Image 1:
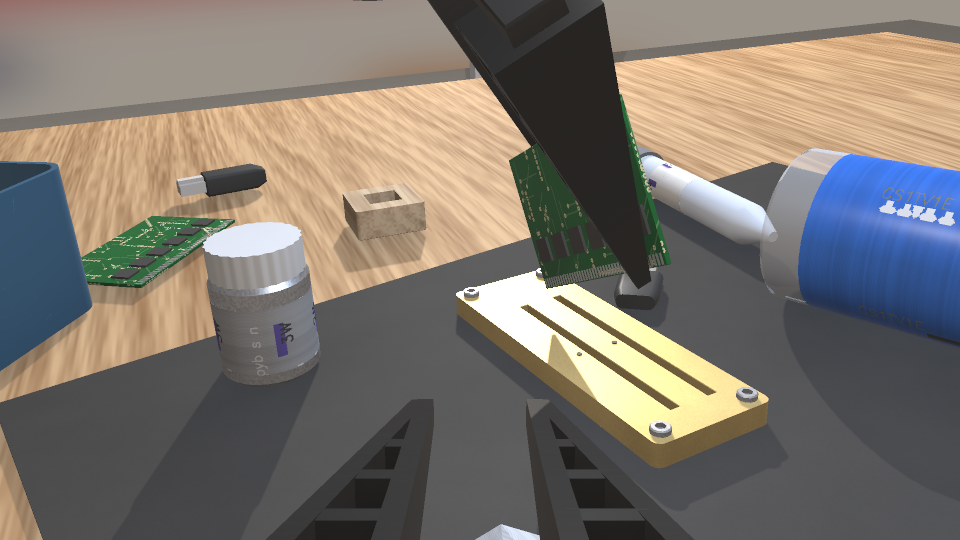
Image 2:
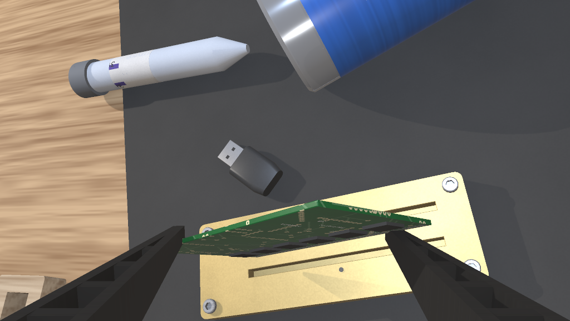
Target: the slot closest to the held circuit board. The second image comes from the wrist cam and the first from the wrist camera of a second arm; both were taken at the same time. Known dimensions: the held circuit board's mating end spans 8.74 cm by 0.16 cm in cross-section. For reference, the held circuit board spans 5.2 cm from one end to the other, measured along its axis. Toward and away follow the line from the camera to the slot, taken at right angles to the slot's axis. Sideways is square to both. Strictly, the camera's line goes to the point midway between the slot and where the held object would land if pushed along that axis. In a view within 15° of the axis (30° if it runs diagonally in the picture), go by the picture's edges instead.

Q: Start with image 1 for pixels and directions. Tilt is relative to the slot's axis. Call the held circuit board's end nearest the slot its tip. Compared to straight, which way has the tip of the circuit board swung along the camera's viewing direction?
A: Toward the camera
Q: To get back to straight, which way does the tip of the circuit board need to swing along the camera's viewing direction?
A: Away from the camera
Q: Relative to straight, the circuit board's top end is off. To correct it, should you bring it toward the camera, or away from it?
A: toward
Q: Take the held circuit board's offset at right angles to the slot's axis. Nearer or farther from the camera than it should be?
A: nearer
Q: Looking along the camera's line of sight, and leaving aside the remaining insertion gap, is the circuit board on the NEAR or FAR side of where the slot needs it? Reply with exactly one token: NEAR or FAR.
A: NEAR
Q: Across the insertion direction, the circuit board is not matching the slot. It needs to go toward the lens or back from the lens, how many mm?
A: Back from the lens, 2.1 mm.
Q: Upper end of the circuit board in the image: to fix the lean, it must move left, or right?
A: right
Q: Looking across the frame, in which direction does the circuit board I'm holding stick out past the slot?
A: To the right.
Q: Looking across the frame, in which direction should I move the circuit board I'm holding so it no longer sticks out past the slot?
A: To the left.
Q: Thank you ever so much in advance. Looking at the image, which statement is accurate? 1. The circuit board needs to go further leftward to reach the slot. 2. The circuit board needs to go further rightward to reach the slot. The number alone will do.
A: 1
